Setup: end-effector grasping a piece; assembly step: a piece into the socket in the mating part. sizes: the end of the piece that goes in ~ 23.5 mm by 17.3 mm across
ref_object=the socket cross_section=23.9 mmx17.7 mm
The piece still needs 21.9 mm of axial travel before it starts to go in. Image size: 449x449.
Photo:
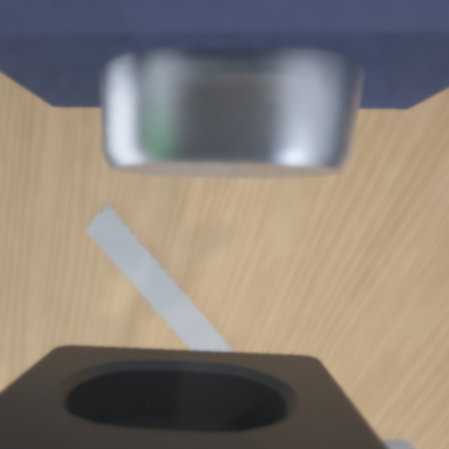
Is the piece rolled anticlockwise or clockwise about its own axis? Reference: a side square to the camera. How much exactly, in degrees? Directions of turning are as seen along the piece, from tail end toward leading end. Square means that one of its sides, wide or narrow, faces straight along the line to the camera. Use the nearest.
1° anticlockwise
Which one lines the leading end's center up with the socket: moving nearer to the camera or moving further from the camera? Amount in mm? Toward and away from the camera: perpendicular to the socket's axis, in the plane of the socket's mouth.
2.9 mm nearer
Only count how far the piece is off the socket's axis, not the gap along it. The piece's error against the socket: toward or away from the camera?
Away
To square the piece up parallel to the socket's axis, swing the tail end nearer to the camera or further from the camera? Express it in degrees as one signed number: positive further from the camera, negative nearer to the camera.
1
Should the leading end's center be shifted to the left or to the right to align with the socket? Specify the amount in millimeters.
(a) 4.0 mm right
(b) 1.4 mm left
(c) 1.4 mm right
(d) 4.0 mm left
d
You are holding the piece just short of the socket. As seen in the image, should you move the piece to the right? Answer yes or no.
No
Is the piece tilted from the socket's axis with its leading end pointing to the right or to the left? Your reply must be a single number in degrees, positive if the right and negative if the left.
-1
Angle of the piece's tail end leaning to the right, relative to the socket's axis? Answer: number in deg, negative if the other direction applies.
1
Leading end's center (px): (222, 171)
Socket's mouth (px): (175, 388)
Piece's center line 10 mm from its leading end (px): (229, 50)
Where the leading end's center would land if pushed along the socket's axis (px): (211, 380)
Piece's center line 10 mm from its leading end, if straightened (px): (228, 51)
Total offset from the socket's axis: 4.9 mm
